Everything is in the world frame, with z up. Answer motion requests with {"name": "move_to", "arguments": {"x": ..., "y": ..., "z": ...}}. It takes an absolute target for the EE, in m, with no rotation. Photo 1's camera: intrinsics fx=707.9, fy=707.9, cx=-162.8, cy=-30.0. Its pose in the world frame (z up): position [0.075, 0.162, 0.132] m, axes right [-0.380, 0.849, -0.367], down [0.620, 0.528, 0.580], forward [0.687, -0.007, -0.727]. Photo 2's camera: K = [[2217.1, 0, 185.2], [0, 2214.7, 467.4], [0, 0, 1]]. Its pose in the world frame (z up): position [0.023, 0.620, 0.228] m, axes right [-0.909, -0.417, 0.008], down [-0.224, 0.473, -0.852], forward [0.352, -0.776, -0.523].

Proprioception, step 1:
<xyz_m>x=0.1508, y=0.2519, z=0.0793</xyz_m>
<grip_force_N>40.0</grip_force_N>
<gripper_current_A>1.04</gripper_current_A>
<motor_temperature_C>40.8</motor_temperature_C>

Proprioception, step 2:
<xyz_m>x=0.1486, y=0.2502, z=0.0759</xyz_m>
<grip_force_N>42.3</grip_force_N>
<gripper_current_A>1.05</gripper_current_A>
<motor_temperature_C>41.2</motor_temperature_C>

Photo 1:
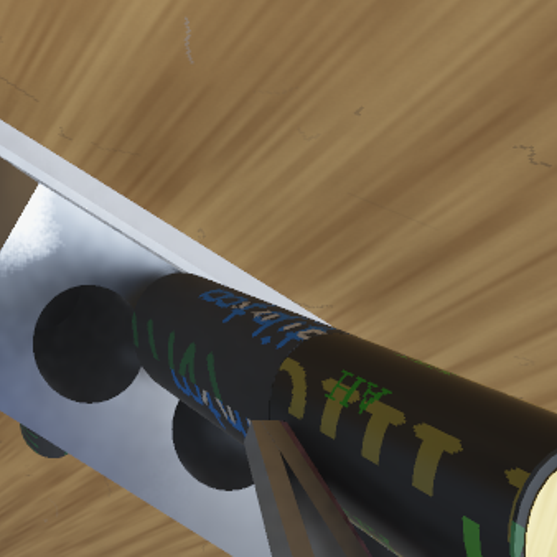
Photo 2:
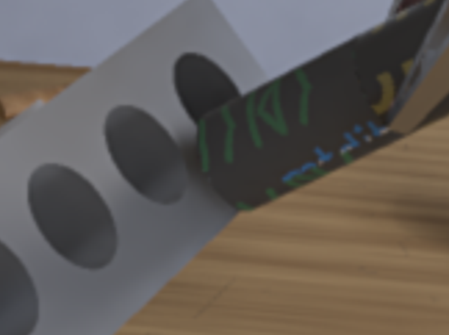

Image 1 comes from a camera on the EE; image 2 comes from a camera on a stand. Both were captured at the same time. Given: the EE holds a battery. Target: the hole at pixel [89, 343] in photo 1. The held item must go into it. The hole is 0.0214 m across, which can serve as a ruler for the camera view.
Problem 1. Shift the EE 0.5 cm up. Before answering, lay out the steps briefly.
Now at x=0.1486, y=0.2502, z=0.0759
Move by x=0.0000, y=0.0000, z=0.0050
x: 0.1486 + 0.0000 = 0.1486
y: 0.2502 + 0.0000 = 0.2502
z: 0.0759 + 0.0050 = 0.0809
=> {"name": "move_to", "arguments": {"x": 0.1486, "y": 0.2502, "z": 0.0809}}

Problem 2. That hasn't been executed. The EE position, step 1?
x=0.1508, y=0.2519, z=0.0793
